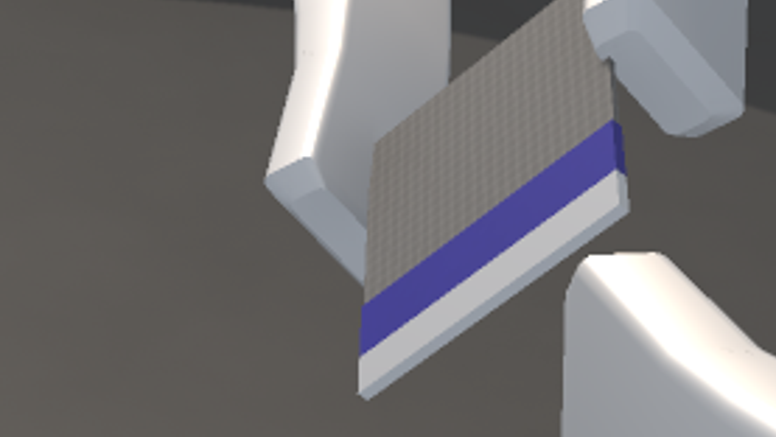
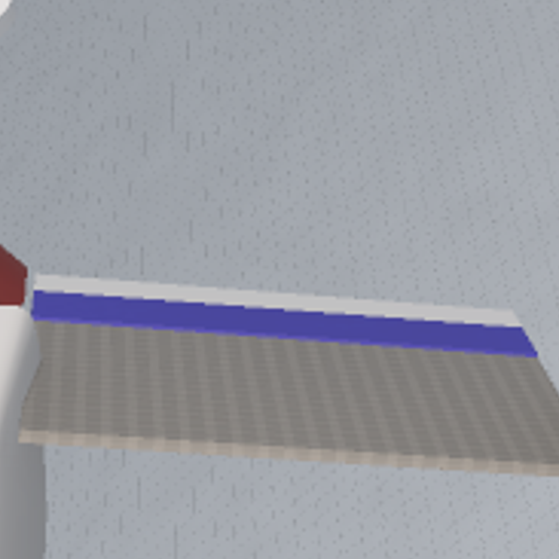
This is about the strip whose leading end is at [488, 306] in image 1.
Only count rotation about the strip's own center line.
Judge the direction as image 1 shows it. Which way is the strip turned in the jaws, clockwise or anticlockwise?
Anticlockwise
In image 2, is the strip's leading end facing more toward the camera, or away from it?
Away
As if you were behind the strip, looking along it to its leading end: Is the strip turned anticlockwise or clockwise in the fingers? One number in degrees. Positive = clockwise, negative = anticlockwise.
+8
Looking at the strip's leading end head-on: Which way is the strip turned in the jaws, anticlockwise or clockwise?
Anticlockwise
